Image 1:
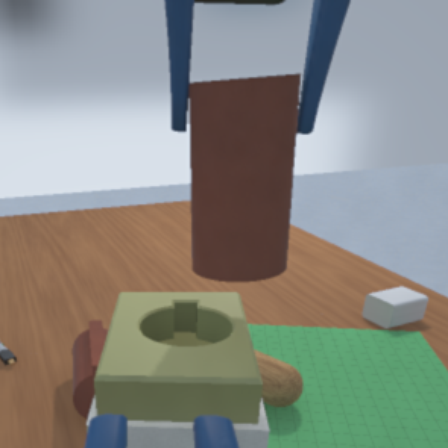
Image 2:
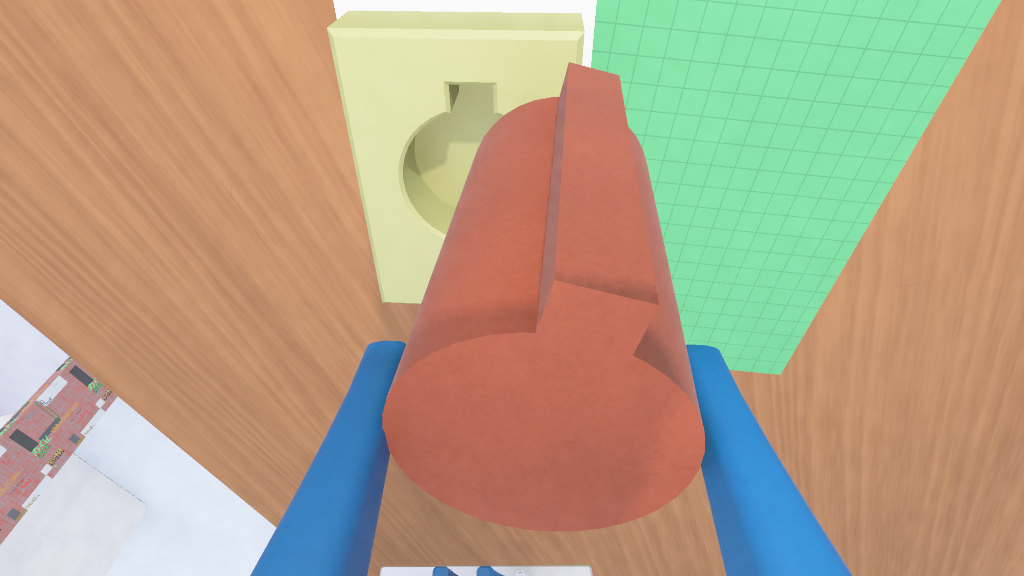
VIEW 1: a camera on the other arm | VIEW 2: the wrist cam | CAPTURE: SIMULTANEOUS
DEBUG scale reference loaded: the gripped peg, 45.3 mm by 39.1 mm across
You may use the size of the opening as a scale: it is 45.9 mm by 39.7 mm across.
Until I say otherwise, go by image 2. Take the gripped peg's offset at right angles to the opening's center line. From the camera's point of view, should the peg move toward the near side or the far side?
Toward the far side.
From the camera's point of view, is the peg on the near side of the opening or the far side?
The near side.
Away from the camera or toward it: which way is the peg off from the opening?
toward
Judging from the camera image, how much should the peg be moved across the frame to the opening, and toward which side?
20 mm toward the left
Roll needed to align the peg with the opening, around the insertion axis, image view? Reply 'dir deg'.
ccw 12
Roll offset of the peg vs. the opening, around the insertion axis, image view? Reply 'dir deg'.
cw 12
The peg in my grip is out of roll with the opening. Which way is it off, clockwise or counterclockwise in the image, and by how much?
Clockwise, by 12°.
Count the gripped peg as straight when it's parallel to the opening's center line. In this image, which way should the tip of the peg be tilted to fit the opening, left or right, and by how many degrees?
Left, 3 degrees
